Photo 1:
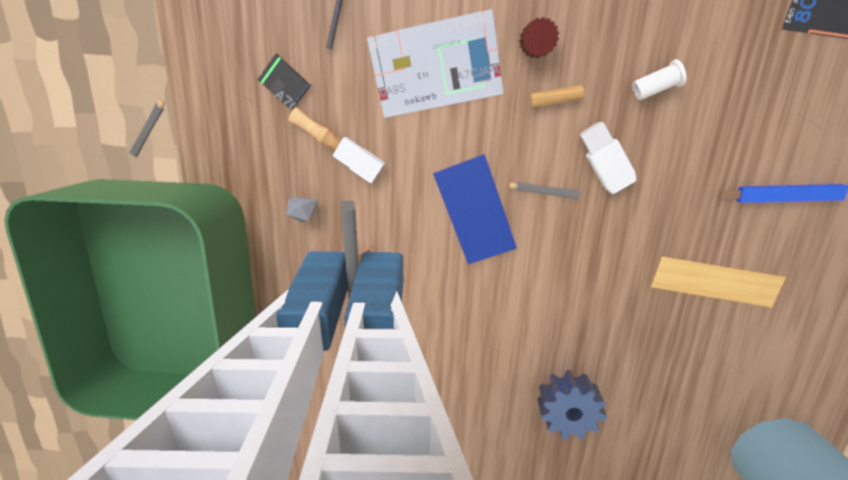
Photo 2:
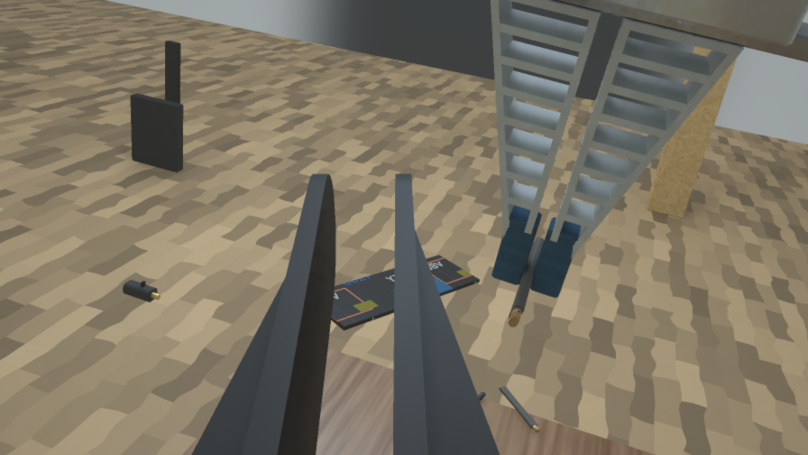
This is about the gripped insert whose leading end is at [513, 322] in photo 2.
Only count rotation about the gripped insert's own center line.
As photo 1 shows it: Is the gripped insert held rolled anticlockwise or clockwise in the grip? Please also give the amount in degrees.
12.9 deg anticlockwise

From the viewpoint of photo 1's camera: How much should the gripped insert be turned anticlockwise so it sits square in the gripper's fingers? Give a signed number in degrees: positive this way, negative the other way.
-12.9

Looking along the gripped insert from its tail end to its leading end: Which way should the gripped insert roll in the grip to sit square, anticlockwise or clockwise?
Clockwise
